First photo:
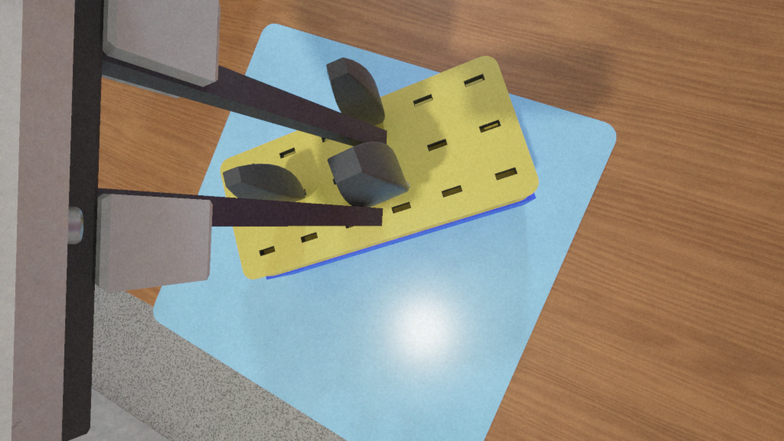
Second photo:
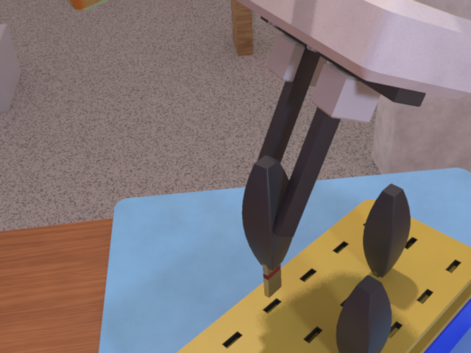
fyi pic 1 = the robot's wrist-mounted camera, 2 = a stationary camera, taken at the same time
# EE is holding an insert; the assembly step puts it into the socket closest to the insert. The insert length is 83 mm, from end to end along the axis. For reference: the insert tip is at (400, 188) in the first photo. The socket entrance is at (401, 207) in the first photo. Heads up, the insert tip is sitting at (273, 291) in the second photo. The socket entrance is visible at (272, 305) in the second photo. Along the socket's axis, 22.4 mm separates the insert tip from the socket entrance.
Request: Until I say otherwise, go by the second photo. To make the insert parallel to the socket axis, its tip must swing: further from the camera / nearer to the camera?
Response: further

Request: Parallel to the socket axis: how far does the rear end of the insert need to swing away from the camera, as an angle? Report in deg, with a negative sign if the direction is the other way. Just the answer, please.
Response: -3

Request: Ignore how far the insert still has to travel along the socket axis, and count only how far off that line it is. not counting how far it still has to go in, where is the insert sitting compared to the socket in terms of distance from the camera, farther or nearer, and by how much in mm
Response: nearer, 9.1 mm

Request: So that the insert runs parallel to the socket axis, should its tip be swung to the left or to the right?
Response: left

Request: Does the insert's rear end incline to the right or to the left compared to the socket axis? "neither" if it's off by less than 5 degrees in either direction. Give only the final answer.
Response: neither

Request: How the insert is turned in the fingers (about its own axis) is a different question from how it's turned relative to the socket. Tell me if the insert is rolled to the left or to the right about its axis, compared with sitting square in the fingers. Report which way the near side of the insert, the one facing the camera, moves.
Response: right
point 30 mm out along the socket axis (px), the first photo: (390, 202)
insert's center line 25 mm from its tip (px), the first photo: (389, 184)
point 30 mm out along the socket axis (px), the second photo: (271, 269)
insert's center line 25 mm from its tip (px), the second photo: (271, 256)
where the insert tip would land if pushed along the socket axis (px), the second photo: (273, 318)
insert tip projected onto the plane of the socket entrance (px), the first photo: (407, 194)
